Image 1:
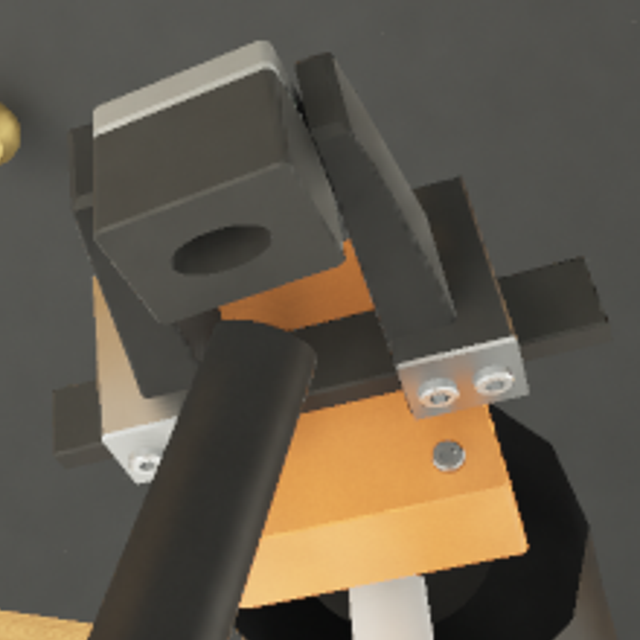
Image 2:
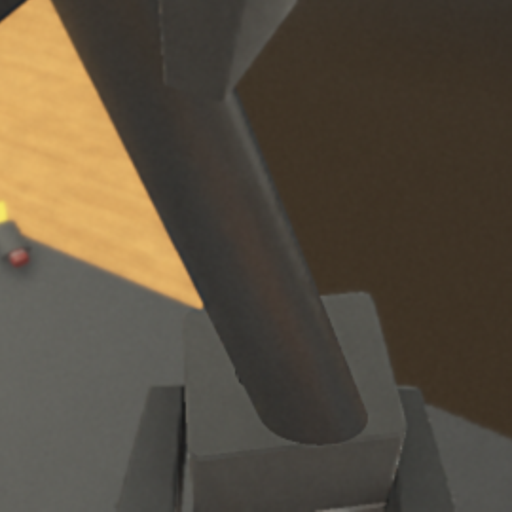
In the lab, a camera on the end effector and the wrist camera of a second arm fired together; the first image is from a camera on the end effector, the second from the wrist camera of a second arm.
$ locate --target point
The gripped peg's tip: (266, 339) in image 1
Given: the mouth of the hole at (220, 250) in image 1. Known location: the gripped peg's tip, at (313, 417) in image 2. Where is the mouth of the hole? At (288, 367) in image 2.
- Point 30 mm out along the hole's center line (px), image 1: (244, 468)
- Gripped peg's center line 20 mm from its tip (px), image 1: (218, 472)
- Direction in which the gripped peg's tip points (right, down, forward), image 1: [0.36, -0.62, 0.70]
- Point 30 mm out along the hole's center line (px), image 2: (300, 200)
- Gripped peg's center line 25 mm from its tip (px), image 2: (236, 249)
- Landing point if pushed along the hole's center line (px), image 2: (309, 448)
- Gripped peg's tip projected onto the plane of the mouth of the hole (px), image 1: (261, 296)

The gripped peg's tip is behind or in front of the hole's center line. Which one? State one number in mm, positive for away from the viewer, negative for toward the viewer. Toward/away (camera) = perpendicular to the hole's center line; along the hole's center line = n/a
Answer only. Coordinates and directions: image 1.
+9.1

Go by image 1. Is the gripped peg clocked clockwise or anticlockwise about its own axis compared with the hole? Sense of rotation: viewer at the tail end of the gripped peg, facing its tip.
Clockwise

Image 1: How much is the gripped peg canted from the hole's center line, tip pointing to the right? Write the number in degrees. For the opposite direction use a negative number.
+20.8

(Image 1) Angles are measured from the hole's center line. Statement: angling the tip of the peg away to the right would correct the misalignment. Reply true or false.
false

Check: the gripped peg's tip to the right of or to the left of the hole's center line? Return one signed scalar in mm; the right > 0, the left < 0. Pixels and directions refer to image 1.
+4.1

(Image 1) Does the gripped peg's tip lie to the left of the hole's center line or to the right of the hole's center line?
Right

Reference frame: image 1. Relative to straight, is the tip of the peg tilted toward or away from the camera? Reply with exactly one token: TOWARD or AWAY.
AWAY

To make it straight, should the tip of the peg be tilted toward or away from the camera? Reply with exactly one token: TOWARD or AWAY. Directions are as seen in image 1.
TOWARD

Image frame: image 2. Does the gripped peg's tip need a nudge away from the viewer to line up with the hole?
Yes
